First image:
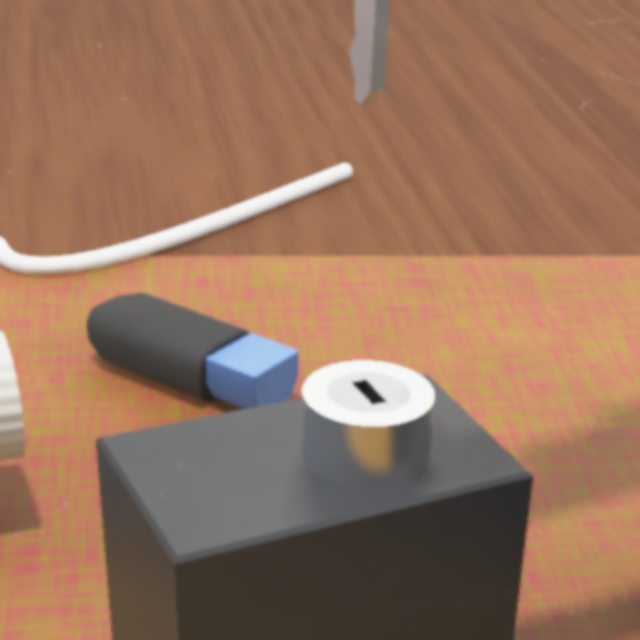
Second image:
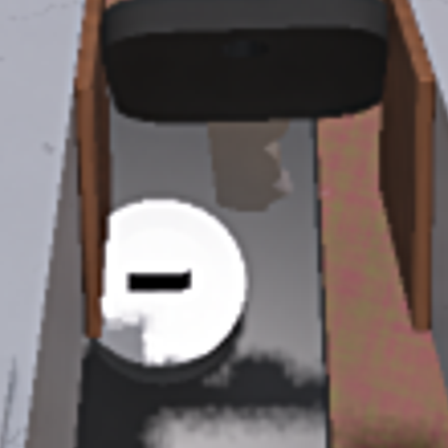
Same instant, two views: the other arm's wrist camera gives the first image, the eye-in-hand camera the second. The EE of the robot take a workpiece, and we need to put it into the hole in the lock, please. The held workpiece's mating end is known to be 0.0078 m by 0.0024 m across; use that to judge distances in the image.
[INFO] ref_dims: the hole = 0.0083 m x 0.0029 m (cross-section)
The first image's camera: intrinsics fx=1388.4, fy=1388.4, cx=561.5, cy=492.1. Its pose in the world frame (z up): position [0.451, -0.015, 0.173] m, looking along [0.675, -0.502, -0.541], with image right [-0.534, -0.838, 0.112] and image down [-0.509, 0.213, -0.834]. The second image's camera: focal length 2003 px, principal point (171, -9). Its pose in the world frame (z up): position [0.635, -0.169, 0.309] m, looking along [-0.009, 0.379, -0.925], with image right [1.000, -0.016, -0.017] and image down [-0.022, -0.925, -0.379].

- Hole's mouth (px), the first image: (369, 392)
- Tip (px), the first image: (364, 100)
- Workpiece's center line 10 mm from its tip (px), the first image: (368, 35)
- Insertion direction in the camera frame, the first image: [-0.11, 0.83, 0.54]
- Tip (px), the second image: (254, 201)
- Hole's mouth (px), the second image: (159, 281)
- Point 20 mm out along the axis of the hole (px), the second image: (156, 240)
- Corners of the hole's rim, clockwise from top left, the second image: (127, 271), (192, 269), (192, 292), (127, 293)
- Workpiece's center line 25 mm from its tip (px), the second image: (250, 128)
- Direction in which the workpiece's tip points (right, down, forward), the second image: [0.06, 0.37, 0.93]
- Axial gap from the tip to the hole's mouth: 44.8 mm
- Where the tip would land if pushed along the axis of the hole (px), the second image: (246, 301)
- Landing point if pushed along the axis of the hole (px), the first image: (355, 359)
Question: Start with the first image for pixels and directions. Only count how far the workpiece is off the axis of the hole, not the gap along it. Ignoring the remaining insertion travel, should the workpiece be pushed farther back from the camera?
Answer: No.
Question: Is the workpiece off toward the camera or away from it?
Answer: away
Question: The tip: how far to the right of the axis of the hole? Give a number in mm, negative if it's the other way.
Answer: -2.4
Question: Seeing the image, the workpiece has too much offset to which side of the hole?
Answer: The left
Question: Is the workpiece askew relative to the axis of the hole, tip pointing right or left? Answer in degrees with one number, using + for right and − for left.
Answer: -1
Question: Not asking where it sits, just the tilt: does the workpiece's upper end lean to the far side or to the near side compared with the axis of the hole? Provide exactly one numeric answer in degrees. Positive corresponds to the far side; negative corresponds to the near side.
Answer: -2
